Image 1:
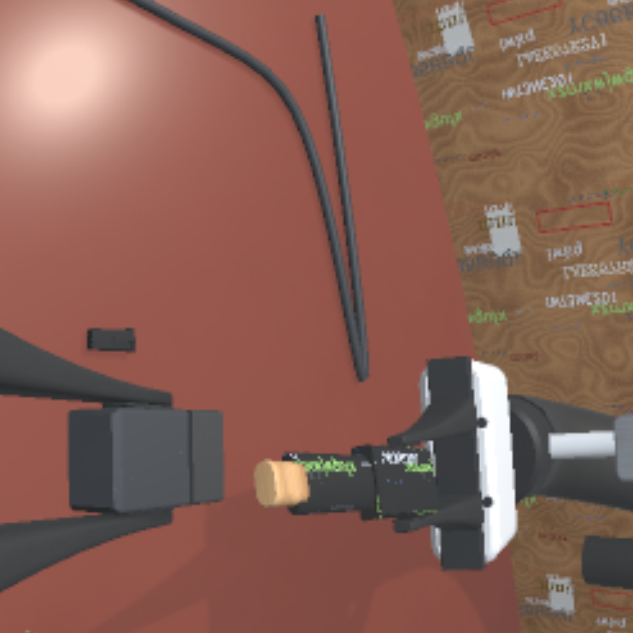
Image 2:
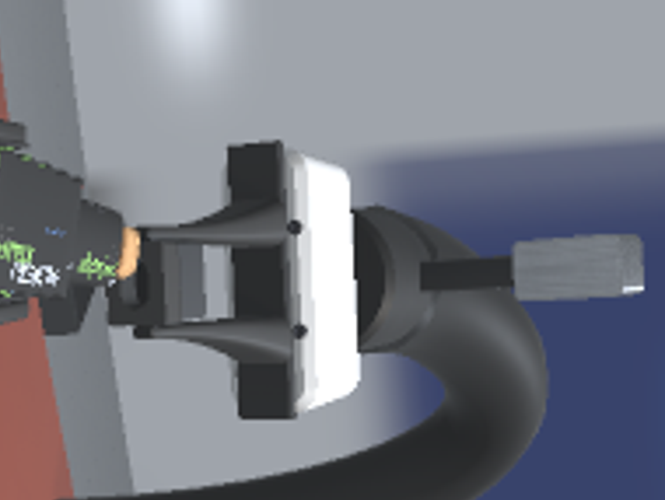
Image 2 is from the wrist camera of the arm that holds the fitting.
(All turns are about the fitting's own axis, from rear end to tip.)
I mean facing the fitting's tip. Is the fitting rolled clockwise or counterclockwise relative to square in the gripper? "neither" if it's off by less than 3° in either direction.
Counterclockwise
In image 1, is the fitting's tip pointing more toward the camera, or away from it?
Toward
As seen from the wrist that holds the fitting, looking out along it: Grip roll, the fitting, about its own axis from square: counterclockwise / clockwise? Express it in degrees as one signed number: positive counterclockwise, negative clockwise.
-8
